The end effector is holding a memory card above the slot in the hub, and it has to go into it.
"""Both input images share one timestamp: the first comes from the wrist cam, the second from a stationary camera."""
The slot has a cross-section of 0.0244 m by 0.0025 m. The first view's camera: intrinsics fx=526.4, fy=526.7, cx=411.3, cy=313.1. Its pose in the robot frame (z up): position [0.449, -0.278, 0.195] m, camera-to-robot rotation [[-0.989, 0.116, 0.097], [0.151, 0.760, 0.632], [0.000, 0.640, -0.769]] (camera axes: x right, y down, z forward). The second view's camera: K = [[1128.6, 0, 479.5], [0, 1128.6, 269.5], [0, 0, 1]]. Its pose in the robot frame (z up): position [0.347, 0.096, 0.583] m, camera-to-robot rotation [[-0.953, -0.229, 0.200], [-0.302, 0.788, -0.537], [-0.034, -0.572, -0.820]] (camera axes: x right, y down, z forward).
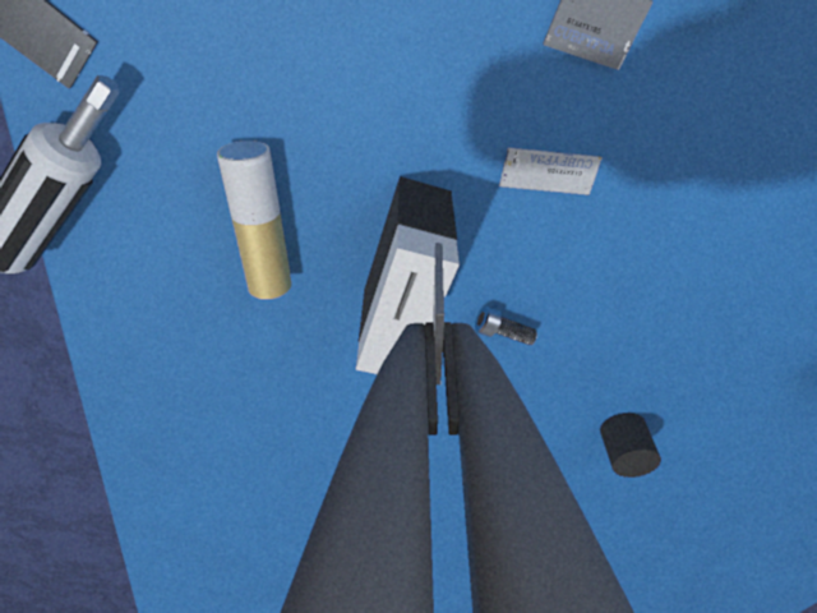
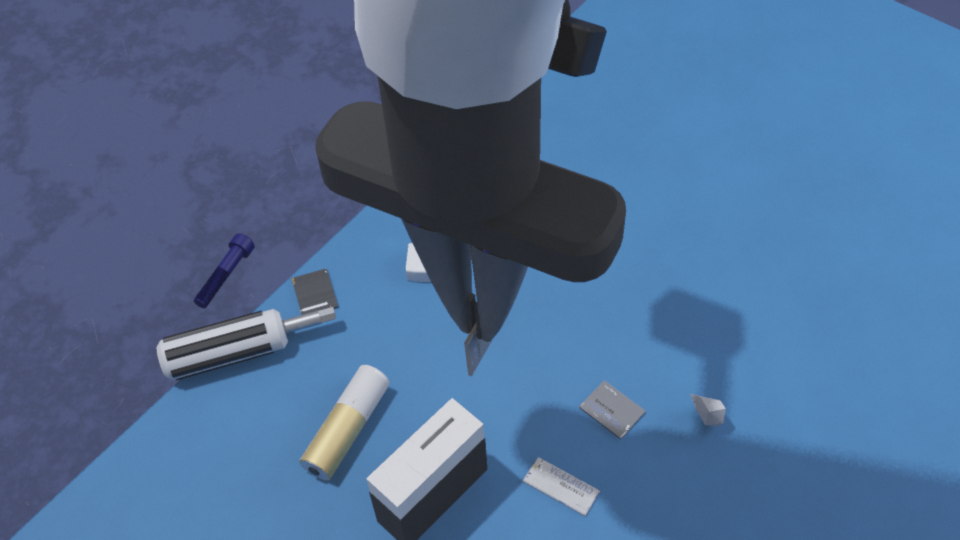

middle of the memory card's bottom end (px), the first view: [437, 277]
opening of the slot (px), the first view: [405, 297]
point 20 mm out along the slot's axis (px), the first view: [404, 332]
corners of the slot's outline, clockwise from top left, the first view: [411, 272], [417, 273], [399, 321], [393, 319]
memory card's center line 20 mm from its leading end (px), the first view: [438, 321]
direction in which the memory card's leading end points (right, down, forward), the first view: [0.03, -0.63, 0.78]
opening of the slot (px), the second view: [437, 433]
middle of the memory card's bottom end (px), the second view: [480, 358]
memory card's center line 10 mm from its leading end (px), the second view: [479, 348]
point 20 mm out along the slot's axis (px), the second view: [434, 415]
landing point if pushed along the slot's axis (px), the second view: [482, 389]
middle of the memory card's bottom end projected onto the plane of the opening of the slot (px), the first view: [433, 219]
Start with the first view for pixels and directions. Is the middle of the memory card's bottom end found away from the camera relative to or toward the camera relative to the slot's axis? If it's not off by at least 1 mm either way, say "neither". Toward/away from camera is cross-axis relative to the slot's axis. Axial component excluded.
toward
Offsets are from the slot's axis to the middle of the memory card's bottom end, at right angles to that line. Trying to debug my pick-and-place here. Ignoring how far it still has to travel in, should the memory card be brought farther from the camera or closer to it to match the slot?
Farther
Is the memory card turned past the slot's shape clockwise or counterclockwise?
counterclockwise
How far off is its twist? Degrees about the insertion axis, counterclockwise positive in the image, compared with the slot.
+17
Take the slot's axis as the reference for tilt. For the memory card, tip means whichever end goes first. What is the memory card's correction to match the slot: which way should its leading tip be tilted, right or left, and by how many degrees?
Left, 2 degrees
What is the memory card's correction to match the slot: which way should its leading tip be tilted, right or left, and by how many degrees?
Left, 2 degrees
